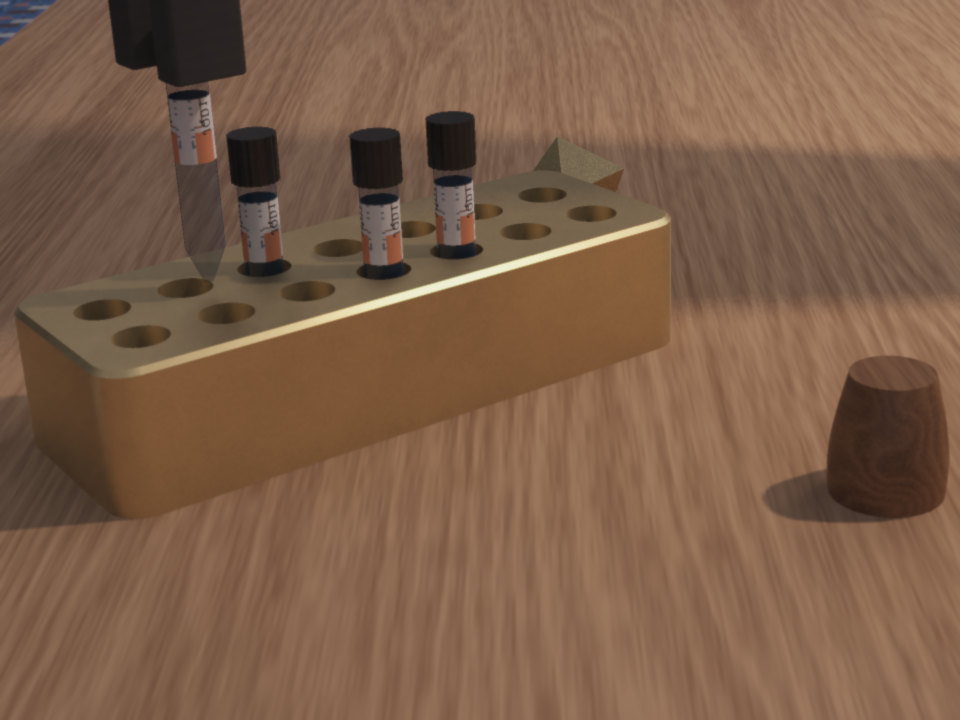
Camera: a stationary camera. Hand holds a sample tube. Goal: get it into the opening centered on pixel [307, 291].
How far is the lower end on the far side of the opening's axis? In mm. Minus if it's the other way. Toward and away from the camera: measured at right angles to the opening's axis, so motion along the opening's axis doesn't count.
5.3

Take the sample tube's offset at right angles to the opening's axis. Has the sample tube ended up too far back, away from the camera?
Yes
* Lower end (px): x=209, y=280
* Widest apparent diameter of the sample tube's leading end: 10 px
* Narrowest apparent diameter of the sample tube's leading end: 3 px
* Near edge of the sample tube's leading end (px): x=209, y=282
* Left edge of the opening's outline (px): x=278, y=293
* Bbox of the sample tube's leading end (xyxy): [204, 278, 214, 282]
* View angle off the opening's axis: 69.3°
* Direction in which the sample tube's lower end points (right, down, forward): [0.04, 0.92, 0.40]
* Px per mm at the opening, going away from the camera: 1.6
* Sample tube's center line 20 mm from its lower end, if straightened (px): x=199, y=196
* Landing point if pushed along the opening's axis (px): x=210, y=291
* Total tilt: 0.0°
